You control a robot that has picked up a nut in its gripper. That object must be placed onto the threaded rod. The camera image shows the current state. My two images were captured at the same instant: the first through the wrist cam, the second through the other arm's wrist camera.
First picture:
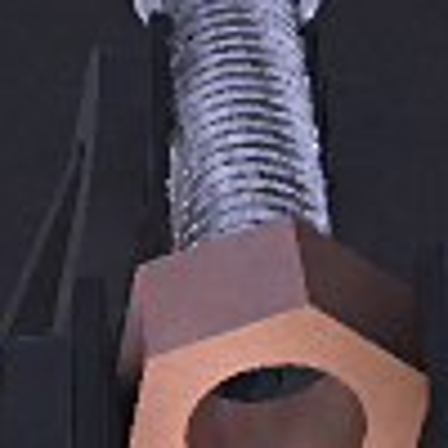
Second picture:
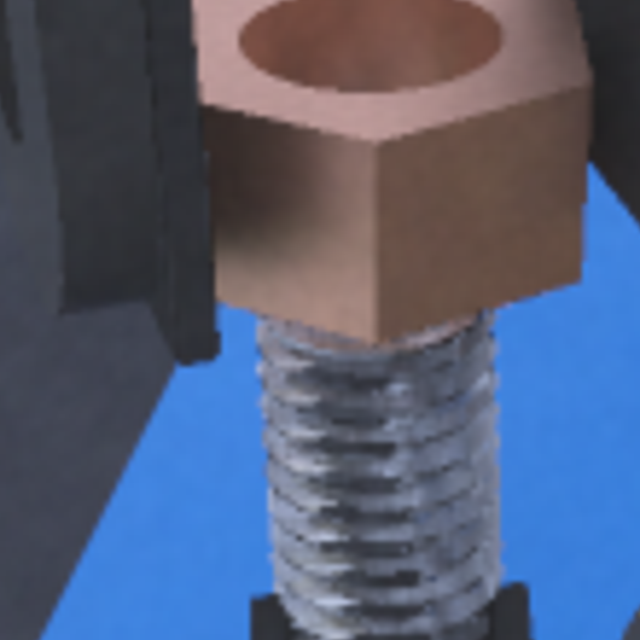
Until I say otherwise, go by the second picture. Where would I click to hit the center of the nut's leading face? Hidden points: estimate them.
(370, 235)

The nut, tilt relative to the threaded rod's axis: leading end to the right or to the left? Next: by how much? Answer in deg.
3° left

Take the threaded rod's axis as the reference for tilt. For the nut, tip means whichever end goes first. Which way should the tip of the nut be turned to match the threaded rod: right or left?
Right

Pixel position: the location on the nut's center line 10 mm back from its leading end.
(370, 41)

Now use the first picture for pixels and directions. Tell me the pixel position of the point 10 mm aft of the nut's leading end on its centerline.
(275, 431)

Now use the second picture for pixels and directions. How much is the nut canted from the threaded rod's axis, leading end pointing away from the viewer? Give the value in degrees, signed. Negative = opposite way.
-1

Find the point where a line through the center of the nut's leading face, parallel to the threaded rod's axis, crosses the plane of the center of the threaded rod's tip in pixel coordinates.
(372, 287)

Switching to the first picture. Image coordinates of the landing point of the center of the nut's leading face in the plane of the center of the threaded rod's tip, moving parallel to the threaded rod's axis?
(257, 311)

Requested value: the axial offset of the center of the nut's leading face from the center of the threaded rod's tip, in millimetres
3

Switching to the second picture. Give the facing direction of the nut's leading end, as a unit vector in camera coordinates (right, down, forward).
[0.05, 0.83, 0.55]

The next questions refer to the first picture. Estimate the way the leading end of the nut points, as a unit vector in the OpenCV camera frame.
[-0.04, -0.62, 0.78]

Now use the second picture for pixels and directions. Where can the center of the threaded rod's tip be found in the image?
(373, 286)

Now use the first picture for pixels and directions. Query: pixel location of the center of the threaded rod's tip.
(257, 310)

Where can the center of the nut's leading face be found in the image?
(259, 336)
